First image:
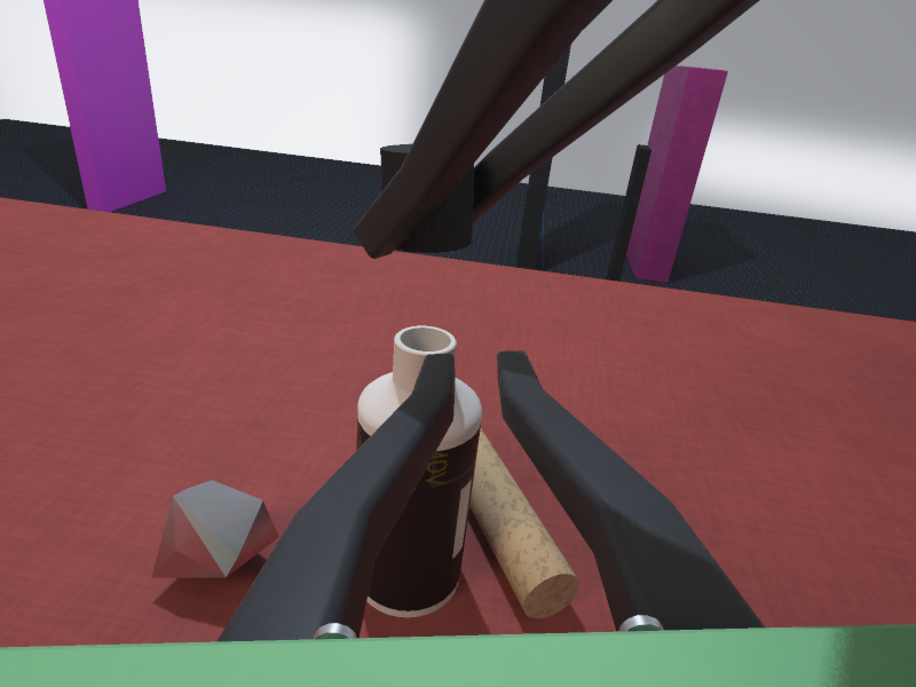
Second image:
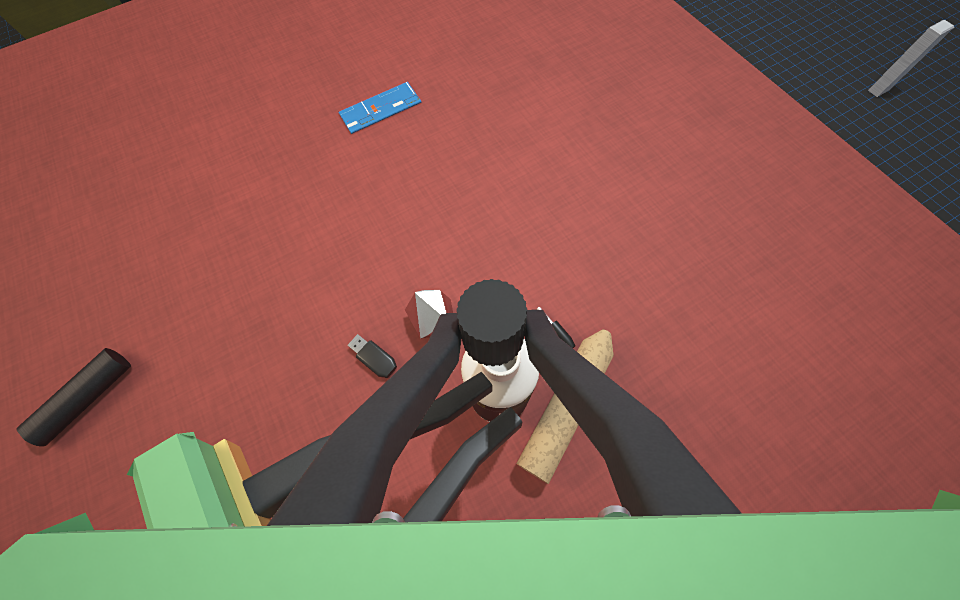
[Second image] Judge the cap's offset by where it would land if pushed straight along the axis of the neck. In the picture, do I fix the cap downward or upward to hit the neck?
Fix it upward in the picture.

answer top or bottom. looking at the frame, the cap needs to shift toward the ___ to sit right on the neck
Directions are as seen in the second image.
top

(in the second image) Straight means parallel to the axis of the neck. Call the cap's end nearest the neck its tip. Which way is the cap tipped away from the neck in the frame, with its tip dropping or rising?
dropping

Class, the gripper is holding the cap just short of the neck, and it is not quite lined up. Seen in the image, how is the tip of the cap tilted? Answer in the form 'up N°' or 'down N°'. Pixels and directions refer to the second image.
down 5°

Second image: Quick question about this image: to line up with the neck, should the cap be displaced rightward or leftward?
It should be displaced rightward.
